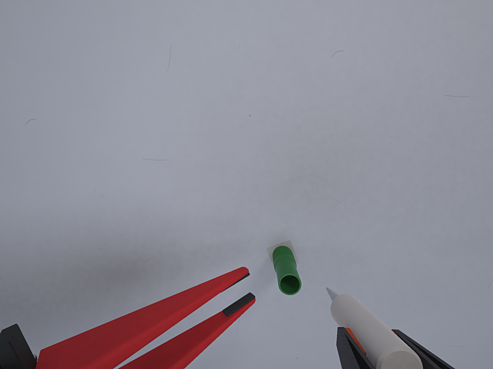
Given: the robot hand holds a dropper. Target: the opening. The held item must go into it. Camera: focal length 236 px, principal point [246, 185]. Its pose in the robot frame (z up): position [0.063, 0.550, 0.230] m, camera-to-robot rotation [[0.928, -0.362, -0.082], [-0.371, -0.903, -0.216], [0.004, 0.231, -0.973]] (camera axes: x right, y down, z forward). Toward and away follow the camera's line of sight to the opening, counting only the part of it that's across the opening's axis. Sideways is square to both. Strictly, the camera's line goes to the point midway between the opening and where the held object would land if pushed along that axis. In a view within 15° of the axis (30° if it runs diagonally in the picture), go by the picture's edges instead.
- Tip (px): [327, 288]
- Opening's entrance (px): [289, 284]
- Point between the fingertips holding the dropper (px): [367, 337]
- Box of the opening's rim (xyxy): [280, 275, 299, 293]
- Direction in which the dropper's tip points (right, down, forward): [-0.01, 0.04, 1.00]
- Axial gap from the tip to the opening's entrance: 32.4 mm
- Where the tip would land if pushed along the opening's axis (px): [316, 267]
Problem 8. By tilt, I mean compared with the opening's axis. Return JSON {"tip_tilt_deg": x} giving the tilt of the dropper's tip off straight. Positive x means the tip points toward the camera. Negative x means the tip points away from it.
{"tip_tilt_deg": -4.6}
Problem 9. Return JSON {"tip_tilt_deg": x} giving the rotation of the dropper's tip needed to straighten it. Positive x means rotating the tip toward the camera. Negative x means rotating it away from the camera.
{"tip_tilt_deg": 4.6}
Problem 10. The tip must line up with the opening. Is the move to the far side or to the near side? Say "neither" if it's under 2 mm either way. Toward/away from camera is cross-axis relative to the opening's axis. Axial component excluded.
Far side
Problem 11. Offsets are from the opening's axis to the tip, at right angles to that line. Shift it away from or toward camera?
Away
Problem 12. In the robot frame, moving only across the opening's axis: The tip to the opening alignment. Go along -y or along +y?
-y
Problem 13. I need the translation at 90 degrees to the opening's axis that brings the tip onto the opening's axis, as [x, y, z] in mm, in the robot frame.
[-24.1, -5.7, 1.0]
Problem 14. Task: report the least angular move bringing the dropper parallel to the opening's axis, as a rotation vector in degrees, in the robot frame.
[5, -6, 1]
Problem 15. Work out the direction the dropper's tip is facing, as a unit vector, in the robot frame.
[-0.11, -0.25, -0.96]
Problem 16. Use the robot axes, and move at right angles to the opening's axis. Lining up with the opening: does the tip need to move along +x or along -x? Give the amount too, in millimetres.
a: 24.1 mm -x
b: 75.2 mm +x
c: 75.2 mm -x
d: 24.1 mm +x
a
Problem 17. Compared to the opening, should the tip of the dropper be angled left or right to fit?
Right.
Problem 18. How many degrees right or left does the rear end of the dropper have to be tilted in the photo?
6.0° left.
